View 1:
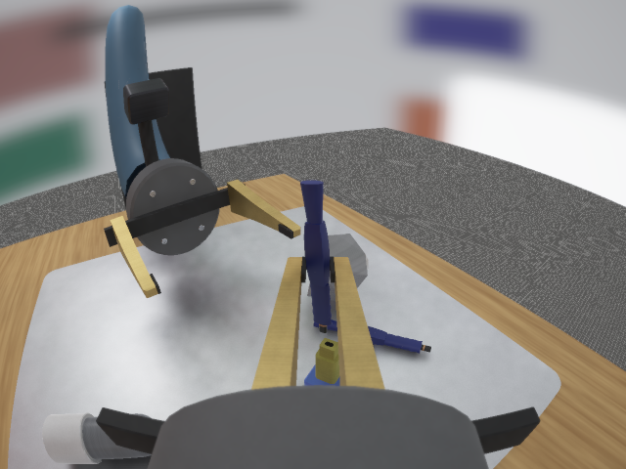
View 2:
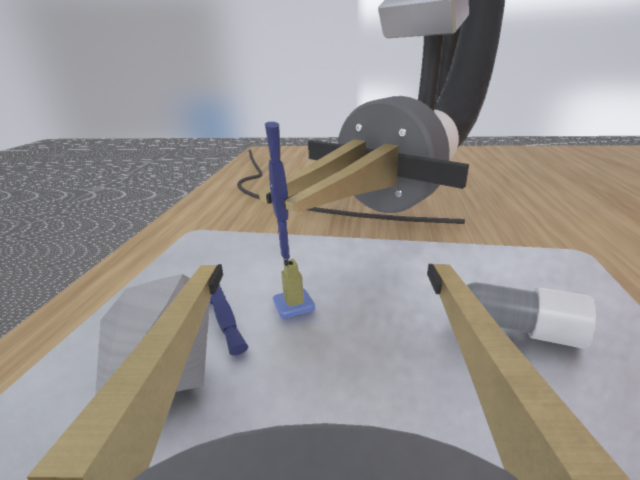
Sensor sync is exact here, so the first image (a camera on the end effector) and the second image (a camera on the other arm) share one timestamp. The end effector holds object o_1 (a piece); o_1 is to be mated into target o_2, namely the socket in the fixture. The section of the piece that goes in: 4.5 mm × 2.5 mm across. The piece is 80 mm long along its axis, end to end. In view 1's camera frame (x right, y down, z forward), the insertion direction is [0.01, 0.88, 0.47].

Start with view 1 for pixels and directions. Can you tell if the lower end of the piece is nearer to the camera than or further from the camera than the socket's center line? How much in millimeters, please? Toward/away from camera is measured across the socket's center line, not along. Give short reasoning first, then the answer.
View 1: tip at [323, 331], socket at [329, 344]
View 2: tip at [286, 263], socket at [290, 262]
Let g be the gap along the axis, d the offset away from view 1's camera, and s the offset to the right in view 1
s ≈ -3.3 mm
In view 1 it looks 6.9 mm out along the axis: 0.68 g + 0.73 d + 0.01 s = 6.9
In view 2 it looks -0.4 mm out along the axis: 0.86 g - 0.33 d + 0.38 s = -0.4
Solving: g = 3.4 mm, d = 6.3 mm
Answer: further, 6.3 mm
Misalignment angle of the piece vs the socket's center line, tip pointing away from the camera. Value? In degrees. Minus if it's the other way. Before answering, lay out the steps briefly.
Tip at [323, 331]
50 mm back along its center line: [316, 247]
If it were straight, that would be at [324, 250]
The difference has a component of 4.1 px further from the camera
At about 1.12 px/mm, that's 4.1 / 1.12 = 3.7 mm
Its upper end leans asin(3.7 / 50) = 4° that way, so its tip points nearer to the camera
Answer: -4
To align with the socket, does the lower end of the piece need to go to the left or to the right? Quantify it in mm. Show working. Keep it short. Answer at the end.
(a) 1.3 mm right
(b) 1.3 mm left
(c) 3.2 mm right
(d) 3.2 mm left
Tip at [323, 331], socket at [329, 344]
Gap along the axis ≈ 3.4 mm
Pushed straight in, it lands at [323, 335]
Its miss has a component of 6.1 px to the left
Scale that way ≈ 1.88 px/mm
Offset = 6.1 / 1.88 = 3.2 mm
Answer: c
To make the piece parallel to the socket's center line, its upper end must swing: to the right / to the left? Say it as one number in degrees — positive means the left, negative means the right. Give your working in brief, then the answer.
Tip at [323, 331]
50 mm back along its center line: [316, 247]
If it were straight, that would be at [324, 250]
The difference has a component of 7.7 px to the left
At about 2.22 px/mm, that's 7.7 / 2.22 = 3.5 mm
Its upper end leans asin(3.5 / 50) = 4° that way, so its tip points to the right
Answer: -4
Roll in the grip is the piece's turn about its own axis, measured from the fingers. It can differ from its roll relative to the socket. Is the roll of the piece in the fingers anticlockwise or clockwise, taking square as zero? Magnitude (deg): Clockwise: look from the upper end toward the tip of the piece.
Unclear from this view: probably between 42 deg clockwise and 4 deg clockwise. A closer look or another angle would help.
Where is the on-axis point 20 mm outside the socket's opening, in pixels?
[330, 316]
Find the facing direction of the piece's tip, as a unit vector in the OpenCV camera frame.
[0.07, 0.91, 0.40]
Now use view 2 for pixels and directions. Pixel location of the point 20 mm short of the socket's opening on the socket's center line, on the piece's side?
[288, 233]
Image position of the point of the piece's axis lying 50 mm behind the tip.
[278, 184]
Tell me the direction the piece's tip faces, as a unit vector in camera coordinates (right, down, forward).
[0.03, 0.84, 0.54]
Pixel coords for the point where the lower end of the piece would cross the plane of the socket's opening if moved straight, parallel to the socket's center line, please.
[286, 269]
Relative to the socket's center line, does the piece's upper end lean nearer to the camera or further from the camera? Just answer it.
nearer
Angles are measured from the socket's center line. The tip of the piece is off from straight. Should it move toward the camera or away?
toward
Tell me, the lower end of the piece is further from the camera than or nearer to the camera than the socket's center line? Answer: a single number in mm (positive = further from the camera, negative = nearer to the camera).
-6.5
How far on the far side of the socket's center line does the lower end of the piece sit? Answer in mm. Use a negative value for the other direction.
-6.5
